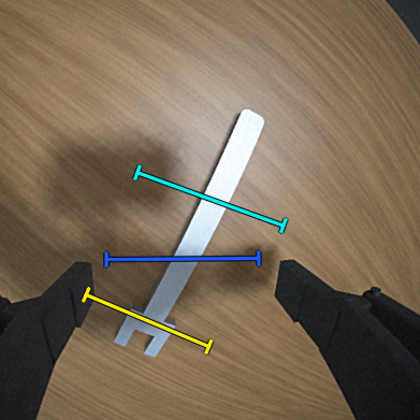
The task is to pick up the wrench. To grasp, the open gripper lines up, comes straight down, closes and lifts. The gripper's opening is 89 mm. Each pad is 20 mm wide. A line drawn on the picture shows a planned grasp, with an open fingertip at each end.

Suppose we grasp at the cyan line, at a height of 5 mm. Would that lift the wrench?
Yes
